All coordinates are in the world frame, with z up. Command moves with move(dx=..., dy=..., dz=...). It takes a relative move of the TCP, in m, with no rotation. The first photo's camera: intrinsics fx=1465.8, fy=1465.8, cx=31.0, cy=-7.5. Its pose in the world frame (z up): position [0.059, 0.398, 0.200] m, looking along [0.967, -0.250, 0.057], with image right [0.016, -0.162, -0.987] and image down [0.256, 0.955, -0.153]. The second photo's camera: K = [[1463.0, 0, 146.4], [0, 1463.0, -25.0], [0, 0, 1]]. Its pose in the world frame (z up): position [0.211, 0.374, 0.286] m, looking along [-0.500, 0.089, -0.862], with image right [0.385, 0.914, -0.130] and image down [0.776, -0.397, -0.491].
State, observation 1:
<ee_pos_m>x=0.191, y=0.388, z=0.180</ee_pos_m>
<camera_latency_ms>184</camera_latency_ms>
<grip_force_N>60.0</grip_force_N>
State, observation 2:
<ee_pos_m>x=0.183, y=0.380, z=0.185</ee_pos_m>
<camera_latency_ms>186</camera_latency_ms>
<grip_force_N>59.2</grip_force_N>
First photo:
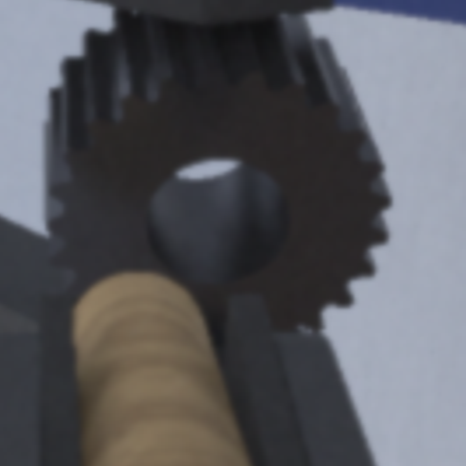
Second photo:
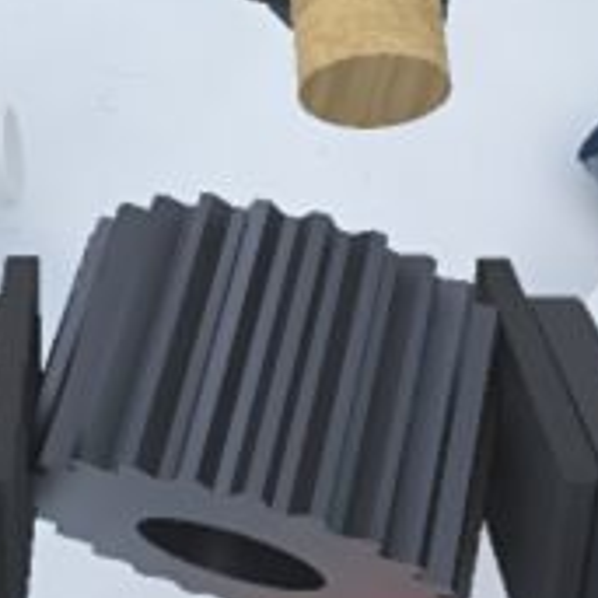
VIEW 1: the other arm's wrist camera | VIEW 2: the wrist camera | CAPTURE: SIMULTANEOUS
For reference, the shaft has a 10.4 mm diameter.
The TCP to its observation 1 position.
move(dx=0.008, dy=0.008, dz=-0.005)

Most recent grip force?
59.2 N

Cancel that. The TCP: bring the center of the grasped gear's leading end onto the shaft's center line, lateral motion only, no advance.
move(dx=0.002, dy=0.006, dz=0.007)

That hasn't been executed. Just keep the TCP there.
move(dx=0.000, dy=0.000, dz=0.000)
